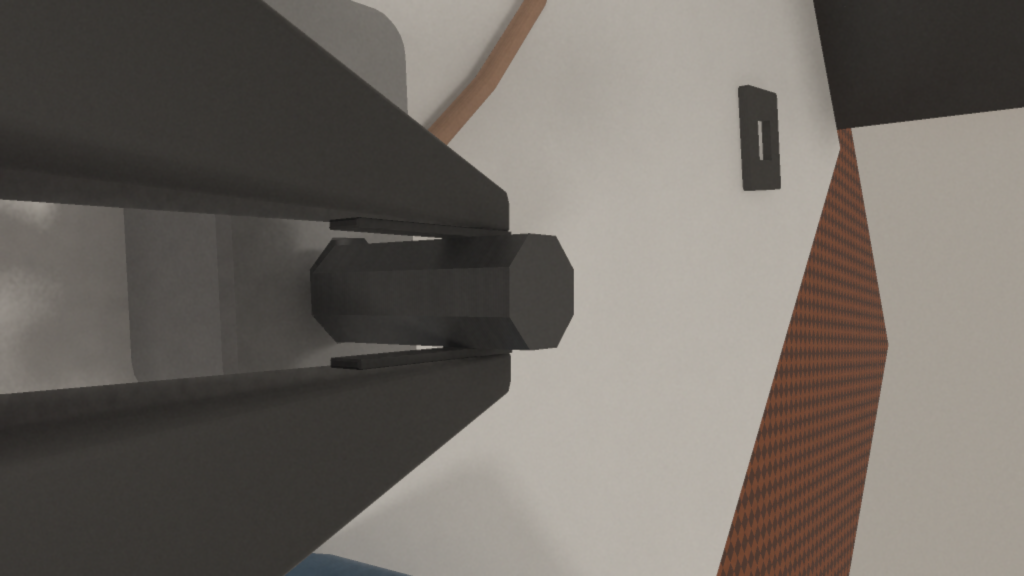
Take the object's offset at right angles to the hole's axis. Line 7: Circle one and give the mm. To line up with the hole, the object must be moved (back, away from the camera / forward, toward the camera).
Back, away from the camera, 4.4 mm
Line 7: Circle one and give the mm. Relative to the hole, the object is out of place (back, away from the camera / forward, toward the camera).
Forward, toward the camera, 4.4 mm
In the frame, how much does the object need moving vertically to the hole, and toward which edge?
0.7 mm, toward the top edge
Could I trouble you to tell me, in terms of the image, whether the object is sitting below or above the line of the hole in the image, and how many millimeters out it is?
Below, 0.7 mm
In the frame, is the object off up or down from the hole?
down
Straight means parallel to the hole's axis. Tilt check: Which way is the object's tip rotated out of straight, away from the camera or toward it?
The tip is rotated 2° away from the camera.
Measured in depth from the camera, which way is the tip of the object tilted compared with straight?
Away from the camera
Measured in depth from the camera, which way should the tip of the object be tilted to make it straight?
Toward the camera
